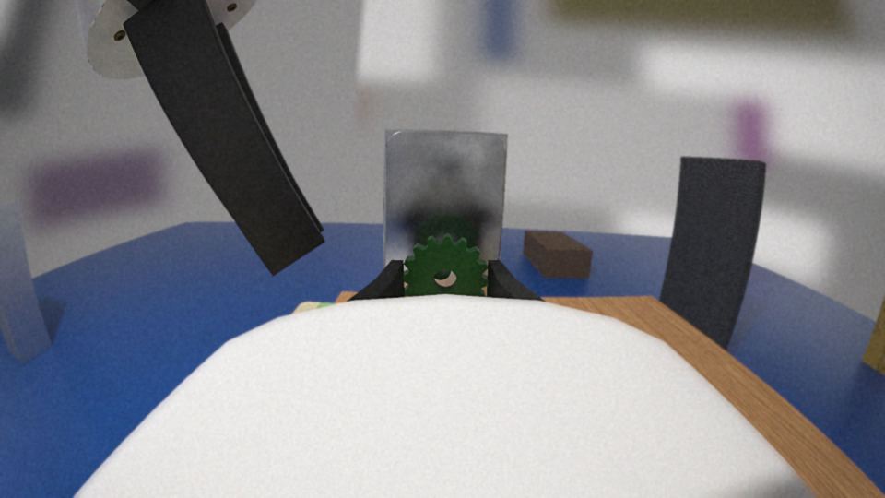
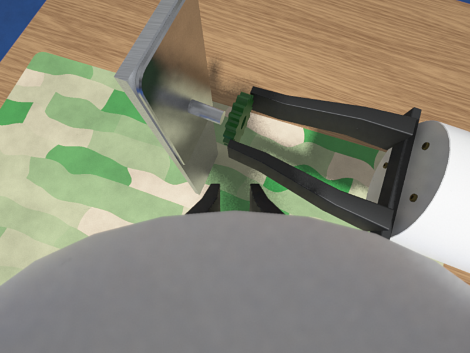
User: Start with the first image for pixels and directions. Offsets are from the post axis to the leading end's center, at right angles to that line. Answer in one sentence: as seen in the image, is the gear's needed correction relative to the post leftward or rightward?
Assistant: Its needed correction is leftward.
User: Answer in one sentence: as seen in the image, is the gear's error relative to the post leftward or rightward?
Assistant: Its error is rightward.
